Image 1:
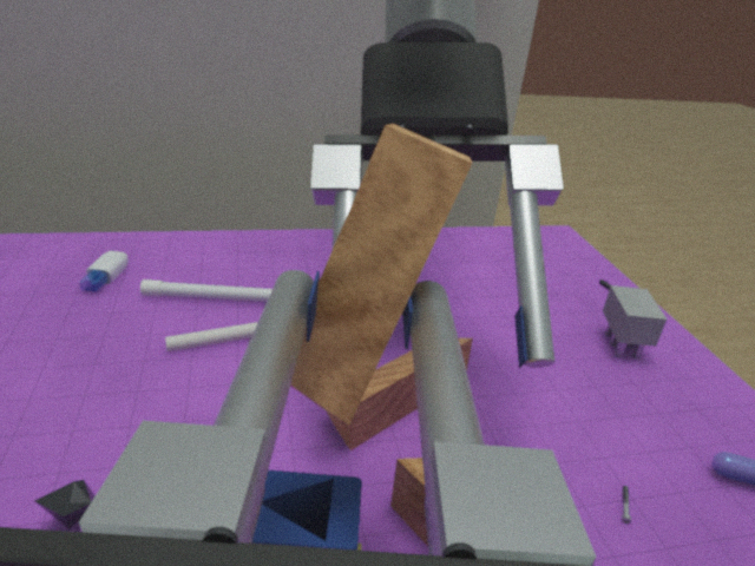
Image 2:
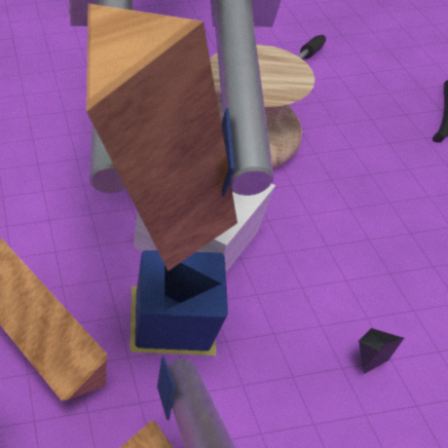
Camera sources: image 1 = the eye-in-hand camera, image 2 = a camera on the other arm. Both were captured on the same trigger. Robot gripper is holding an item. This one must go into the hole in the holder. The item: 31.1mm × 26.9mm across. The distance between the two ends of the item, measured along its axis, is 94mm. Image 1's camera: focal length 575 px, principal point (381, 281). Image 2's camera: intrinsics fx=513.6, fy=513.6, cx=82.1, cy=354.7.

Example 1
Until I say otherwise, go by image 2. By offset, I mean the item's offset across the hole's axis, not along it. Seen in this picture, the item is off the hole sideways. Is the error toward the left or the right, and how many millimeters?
Toward the left, 3.0 mm
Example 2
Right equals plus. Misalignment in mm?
-3.0 mm
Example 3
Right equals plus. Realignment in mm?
3.0 mm
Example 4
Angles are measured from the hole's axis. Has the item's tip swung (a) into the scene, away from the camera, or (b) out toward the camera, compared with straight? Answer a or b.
a
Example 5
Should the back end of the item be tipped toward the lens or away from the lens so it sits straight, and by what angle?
Away from the lens, 13.5°
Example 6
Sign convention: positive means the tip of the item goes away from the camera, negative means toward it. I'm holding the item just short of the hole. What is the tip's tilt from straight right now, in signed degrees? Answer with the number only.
13.5
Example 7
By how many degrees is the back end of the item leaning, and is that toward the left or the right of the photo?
15.9°, toward the left.
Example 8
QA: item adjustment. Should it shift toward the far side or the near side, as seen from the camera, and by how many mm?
Far side, 6.0 mm
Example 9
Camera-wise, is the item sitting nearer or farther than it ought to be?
nearer
